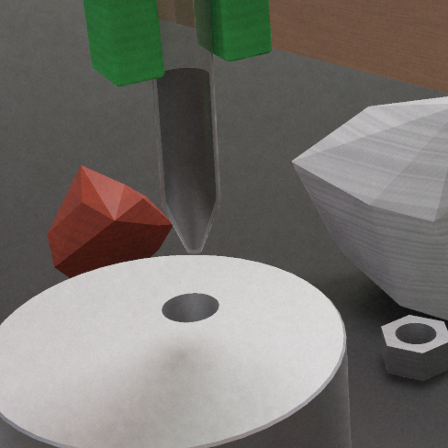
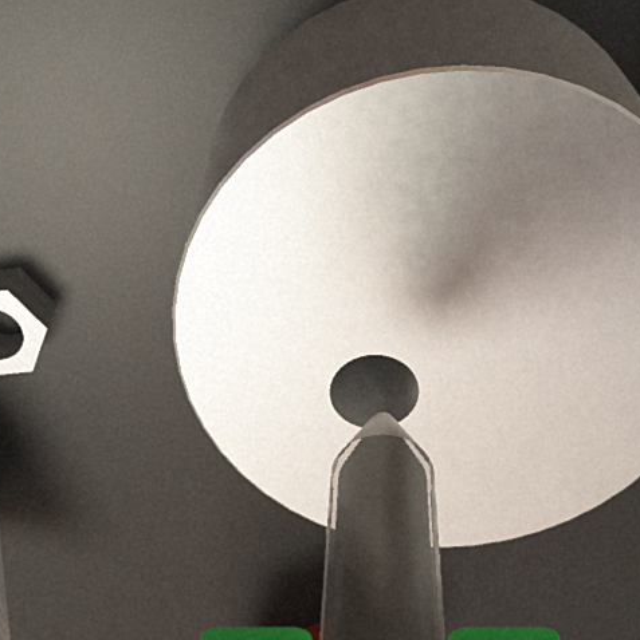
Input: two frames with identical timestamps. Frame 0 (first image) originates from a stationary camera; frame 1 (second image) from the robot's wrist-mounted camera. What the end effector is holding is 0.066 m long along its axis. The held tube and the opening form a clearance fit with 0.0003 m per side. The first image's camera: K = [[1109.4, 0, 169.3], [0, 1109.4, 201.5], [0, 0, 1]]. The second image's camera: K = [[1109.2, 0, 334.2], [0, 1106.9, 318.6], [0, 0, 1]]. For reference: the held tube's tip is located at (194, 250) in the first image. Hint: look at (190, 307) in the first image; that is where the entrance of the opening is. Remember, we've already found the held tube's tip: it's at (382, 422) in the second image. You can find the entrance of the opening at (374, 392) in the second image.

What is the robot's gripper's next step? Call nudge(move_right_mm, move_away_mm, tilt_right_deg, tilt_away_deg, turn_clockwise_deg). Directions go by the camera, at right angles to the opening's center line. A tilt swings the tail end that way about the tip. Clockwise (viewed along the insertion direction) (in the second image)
nudge(-0.8, 7.2, 2, 0, 0)
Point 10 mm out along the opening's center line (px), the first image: (185, 266)
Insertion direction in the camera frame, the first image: [0.10, 0.90, 0.41]
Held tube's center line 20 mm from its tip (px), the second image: (382, 530)
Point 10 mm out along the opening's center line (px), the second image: (376, 435)
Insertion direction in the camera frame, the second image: [0.00, -0.50, 0.86]
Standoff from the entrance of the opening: 1.71 cm
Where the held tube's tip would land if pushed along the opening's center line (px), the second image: (377, 348)
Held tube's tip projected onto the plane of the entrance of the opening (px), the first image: (202, 322)
